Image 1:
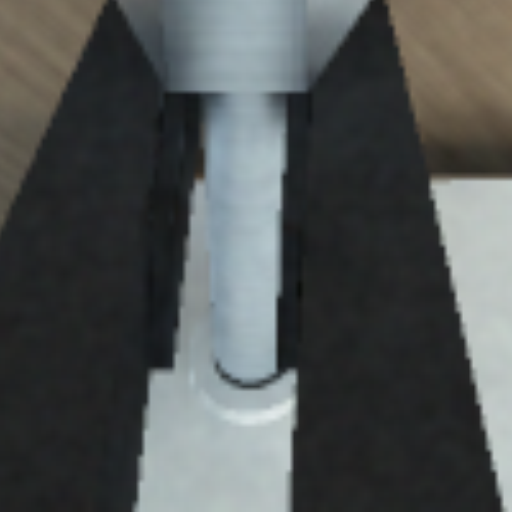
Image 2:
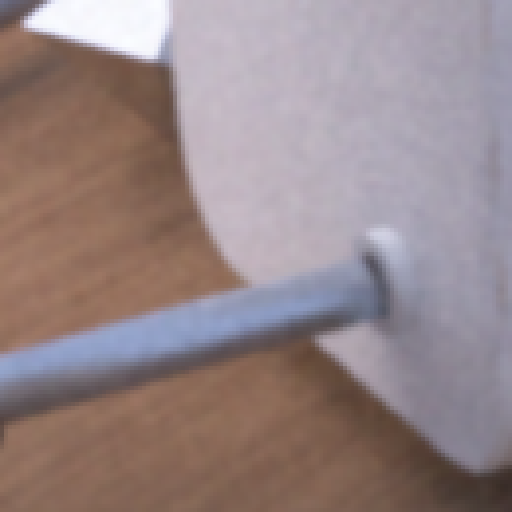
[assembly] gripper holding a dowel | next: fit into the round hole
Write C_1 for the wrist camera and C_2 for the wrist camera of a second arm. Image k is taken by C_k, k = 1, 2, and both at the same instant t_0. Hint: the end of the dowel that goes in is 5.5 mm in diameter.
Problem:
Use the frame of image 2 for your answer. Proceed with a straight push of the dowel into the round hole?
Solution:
Yes. It's lined up and straight, so guide it straight in.
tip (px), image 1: (252, 342)
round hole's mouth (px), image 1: (253, 348)
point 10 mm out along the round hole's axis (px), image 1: (251, 289)
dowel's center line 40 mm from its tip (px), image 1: (246, 71)
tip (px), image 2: (363, 289)
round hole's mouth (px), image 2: (375, 286)
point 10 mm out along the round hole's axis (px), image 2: (267, 316)
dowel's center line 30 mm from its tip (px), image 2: (28, 383)
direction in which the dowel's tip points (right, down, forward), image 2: [0.90, -0.23, 0.37]
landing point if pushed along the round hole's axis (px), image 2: (375, 286)
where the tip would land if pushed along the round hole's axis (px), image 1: (253, 348)
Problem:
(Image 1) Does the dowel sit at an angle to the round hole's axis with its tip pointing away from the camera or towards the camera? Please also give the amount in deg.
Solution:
0.0°
